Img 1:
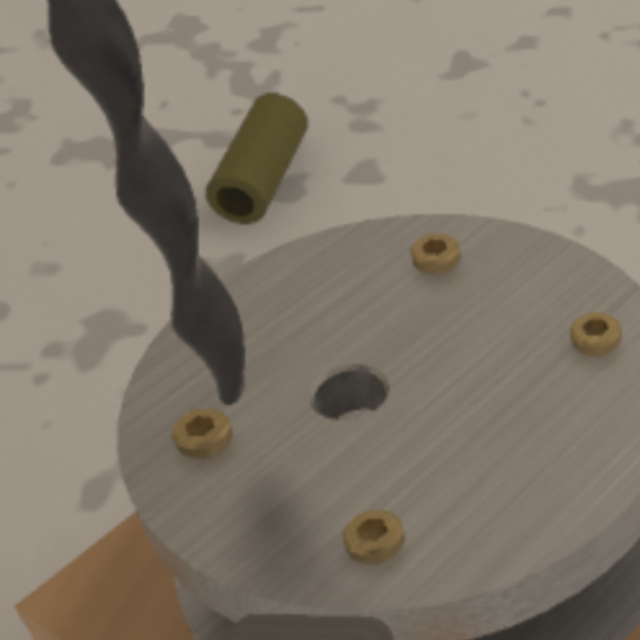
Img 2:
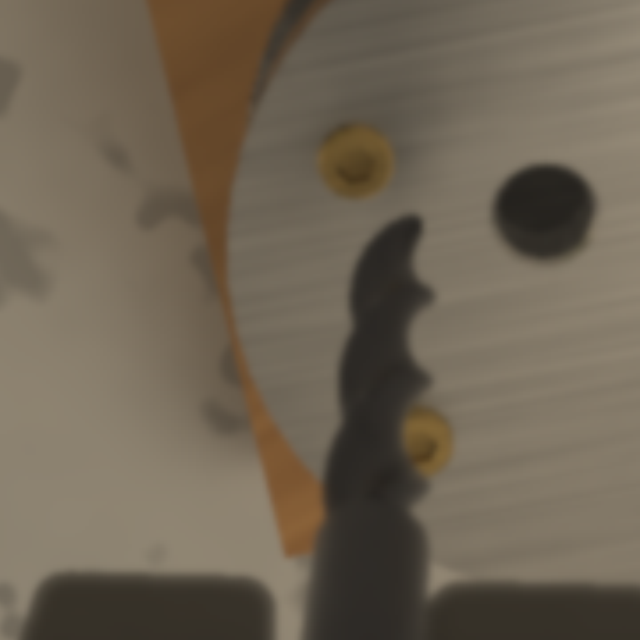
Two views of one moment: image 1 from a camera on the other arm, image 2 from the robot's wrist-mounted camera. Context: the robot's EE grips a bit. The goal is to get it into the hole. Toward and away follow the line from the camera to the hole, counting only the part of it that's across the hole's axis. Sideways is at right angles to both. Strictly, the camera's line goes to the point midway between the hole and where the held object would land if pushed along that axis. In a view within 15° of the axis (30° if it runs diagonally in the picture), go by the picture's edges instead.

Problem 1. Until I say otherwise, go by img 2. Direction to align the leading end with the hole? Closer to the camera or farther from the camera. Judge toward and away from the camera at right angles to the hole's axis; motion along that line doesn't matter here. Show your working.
Img 2: leading end at (396, 247), hole at (545, 215)
Img 1: leading end at (231, 383), hole at (349, 391)
Let g be the gap along the axis, d the offset away from img 2's camera, and s the offset to the right in img 2
s ≈ -10.3 mm
In img 2 it looks -0.1 mm out along the axis: 0.33 g + 0.94 d + 0.1 s = -0.1
In img 1 it looks 3.1 mm out along the axis: 0.72 g - 0.59 d + 0.37 s = 3.1
Solving: g = 8.1 mm, d = -1.8 mm
=> Farther

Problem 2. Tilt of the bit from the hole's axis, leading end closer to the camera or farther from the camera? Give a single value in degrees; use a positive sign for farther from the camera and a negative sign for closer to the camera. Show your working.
Leading end at (396, 247)
30 mm back along its center line: (381, 431)
If it were straight, that would be at (400, 438)
The difference has a component of 8.9 px closer to the camera
At about 17.21 px/mm, that's 8.9 / 17.21 = 0.5 mm
Its back end leans asin(0.5 / 30) = 1° that way, so its leading end points farther from the camera
=> +1

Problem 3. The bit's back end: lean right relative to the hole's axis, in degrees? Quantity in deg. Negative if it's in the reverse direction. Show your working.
Leading end at (396, 247)
30 mm back along its center line: (381, 431)
If it were straight, that would be at (400, 438)
The difference has a component of 18.1 px left
At about 18.82 px/mm, that's 18.1 / 18.82 = 1.0 mm
Its back end leans asin(1.0 / 30) = 2° that way, so its leading end points right
=> -2
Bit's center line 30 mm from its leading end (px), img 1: (119, 104)
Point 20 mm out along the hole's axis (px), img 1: (308, 233)
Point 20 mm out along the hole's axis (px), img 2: (568, 320)
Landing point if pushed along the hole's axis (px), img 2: (395, 208)
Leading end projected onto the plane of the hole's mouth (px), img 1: (251, 443)
